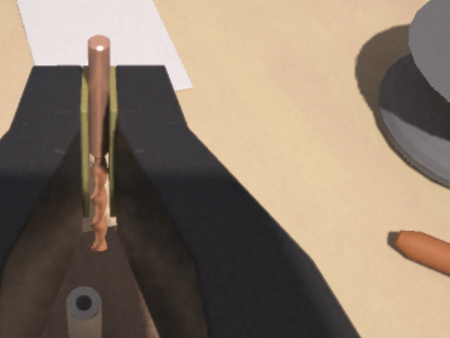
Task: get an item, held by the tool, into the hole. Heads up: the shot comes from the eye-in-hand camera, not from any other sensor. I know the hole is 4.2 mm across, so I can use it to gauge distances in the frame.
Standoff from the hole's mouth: 24 mm
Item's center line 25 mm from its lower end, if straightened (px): (98, 189)

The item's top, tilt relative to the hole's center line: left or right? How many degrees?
0.4° right
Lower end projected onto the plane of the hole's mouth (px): (99, 292)
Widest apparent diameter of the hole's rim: 16 px
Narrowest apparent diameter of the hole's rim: 16 px
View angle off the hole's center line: 23.2°

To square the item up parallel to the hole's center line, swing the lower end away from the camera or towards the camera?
Away

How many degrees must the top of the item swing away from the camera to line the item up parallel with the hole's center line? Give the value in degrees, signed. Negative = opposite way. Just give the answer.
-5.2
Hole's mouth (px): (83, 302)
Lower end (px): (98, 248)

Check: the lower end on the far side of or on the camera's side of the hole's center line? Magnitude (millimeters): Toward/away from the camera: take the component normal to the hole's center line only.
3 mm to the far side

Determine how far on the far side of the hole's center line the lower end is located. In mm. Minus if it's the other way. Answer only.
3
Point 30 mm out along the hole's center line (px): (80, 247)
